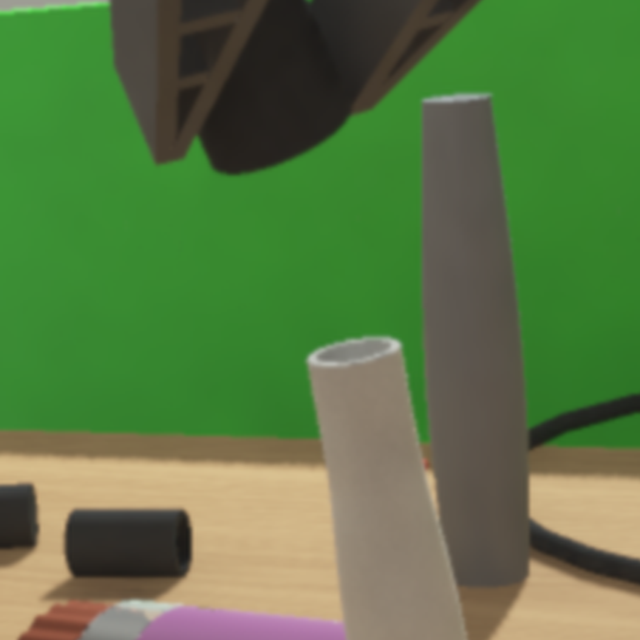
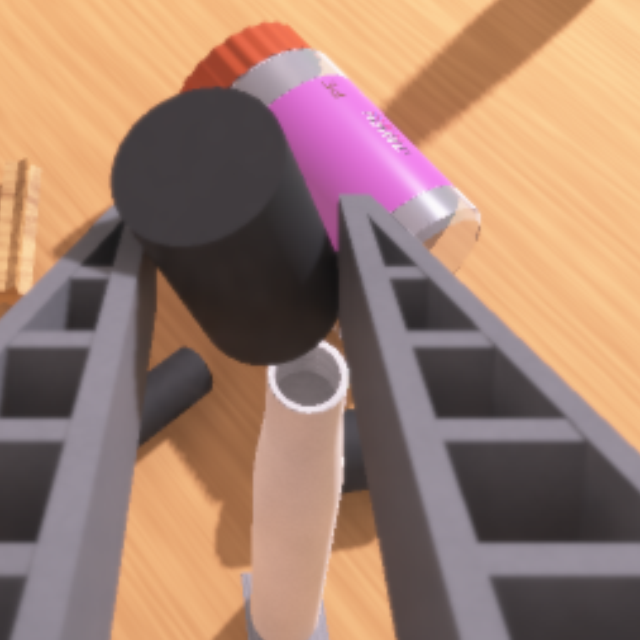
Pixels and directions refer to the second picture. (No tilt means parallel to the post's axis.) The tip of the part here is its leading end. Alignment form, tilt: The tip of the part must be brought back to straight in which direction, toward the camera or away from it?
The tip must be brought back 6° toward the camera.
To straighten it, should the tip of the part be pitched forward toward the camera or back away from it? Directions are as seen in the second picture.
The tip should be pitched forward toward the camera.
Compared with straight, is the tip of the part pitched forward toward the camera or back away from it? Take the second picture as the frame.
The tip is pitched back away from the camera.
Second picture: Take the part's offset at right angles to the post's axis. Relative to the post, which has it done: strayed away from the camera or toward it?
toward
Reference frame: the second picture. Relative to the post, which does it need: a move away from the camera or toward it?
away
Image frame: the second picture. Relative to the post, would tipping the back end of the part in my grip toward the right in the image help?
Yes
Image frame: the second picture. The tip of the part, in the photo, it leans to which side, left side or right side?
right
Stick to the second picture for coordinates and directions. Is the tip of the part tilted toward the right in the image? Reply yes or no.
yes
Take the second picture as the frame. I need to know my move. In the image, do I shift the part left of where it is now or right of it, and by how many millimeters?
Right of it, 6 mm
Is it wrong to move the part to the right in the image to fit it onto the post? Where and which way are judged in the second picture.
No
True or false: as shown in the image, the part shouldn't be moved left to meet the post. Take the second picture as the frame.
True
